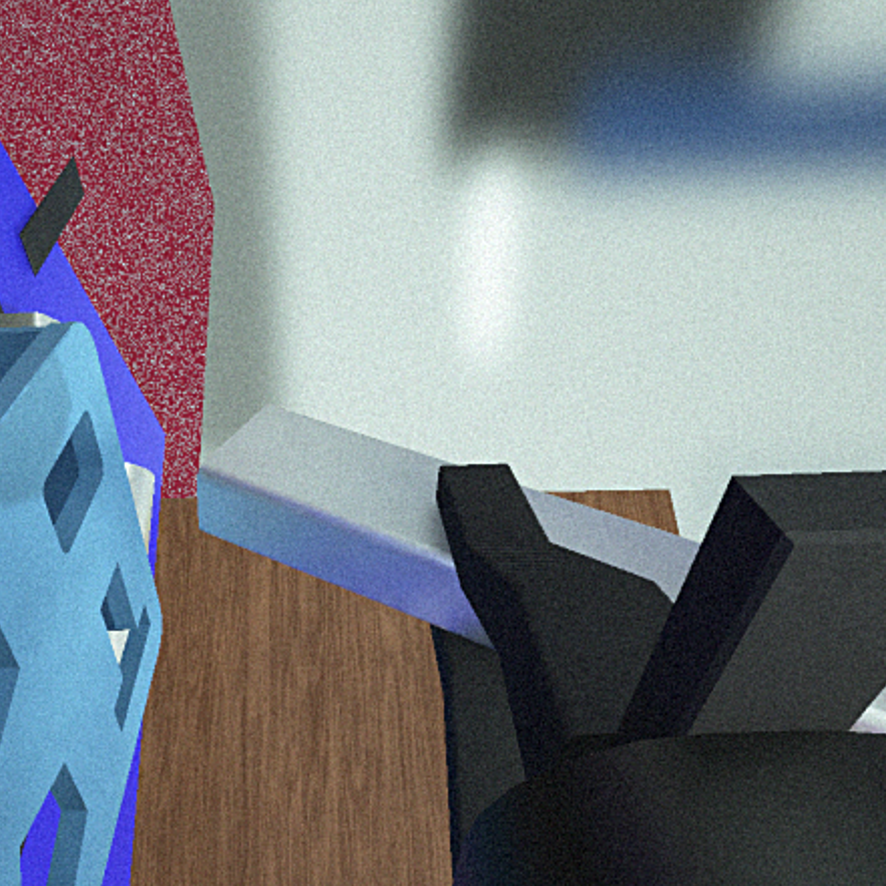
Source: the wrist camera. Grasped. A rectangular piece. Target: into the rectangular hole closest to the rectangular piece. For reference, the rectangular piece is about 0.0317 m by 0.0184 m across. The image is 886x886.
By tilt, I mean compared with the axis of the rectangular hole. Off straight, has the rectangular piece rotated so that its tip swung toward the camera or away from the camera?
Away from the camera
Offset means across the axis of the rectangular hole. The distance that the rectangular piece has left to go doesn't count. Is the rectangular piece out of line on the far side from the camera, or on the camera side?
On the far side from the camera, 3.3 mm.
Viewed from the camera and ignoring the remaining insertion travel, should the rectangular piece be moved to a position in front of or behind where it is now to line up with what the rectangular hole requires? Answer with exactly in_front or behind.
in_front
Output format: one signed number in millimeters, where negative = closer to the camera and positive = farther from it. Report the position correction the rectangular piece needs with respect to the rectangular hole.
-3.3
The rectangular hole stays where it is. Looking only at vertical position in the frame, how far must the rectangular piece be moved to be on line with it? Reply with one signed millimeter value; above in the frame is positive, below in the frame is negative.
-2.4 mm
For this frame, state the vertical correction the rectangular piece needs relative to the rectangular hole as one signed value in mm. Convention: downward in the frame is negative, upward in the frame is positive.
-2.4 mm
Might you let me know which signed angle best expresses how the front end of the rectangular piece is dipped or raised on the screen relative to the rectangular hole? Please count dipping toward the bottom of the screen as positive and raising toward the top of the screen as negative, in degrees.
-19.3°
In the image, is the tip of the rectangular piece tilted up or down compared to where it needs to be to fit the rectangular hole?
up
